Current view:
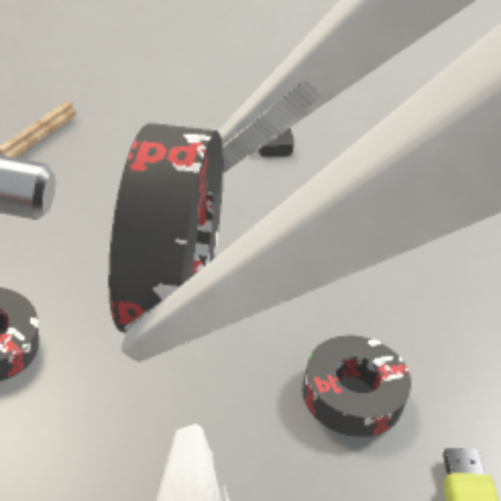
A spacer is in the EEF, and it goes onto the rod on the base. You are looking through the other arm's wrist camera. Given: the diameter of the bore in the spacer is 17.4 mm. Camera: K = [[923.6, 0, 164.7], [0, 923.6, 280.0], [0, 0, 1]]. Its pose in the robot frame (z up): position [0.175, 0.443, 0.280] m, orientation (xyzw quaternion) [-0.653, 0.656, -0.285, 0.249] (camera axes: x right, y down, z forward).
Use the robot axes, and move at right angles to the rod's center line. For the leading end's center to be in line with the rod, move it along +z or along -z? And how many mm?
2 mm +z
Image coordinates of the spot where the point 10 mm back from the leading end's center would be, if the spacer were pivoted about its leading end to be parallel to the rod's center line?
(189, 238)
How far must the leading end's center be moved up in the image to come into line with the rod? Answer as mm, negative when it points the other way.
3
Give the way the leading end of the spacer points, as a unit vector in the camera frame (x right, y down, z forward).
[-0.97, -0.14, 0.18]
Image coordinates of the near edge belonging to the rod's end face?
(43, 192)
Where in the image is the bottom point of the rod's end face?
(45, 213)
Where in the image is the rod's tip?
(49, 193)
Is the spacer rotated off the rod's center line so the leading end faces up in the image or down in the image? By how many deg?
3° down
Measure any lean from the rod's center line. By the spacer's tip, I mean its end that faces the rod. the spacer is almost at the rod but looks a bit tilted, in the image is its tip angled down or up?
its tip is angled down.
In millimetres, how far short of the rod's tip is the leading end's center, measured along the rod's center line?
18 mm
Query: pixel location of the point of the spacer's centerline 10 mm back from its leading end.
(190, 235)
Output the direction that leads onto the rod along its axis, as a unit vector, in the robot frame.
[0.25, 0.97, 0.00]
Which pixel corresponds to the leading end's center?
(137, 228)
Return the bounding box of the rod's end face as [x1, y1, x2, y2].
[42, 172, 55, 213]
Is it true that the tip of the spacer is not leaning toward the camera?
Yes
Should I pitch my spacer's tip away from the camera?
No.
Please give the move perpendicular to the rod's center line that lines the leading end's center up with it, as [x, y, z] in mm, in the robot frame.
[2.4, -0.6, 2.4]
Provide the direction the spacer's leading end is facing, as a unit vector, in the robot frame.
[0.25, 0.97, -0.07]
